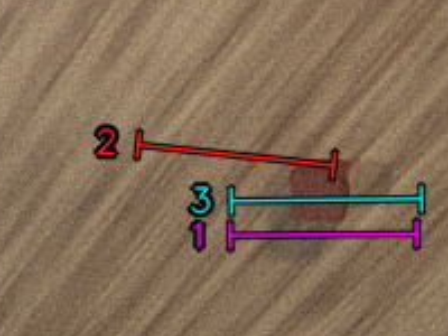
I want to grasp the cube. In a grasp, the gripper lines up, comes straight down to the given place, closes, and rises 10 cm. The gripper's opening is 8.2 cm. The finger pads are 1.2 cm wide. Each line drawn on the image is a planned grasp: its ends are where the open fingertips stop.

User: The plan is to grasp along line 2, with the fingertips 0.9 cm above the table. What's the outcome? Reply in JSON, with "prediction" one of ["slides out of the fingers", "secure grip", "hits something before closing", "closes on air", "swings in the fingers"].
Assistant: {"prediction": "hits something before closing"}
